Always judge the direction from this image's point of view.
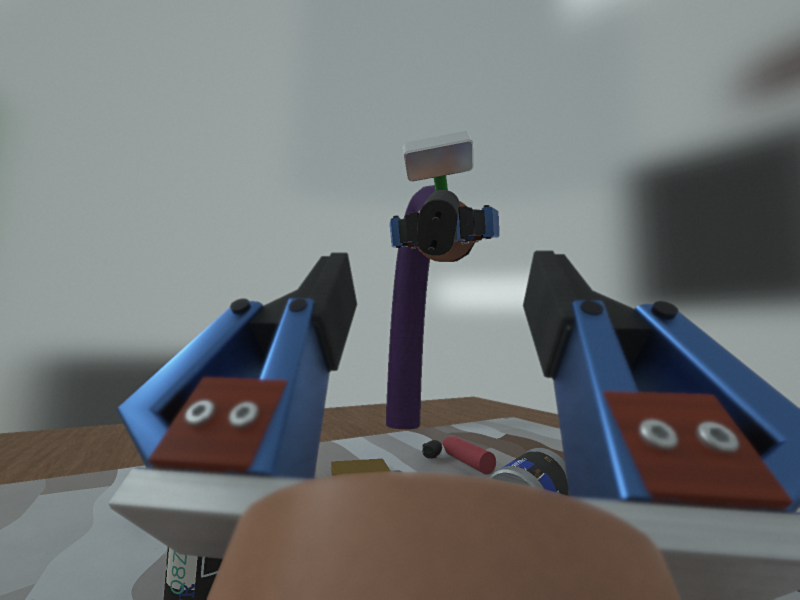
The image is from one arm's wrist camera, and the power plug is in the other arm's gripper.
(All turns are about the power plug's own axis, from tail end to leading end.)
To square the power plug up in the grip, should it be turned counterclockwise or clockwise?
counterclockwise
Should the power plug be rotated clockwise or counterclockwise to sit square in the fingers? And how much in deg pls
14° counterclockwise
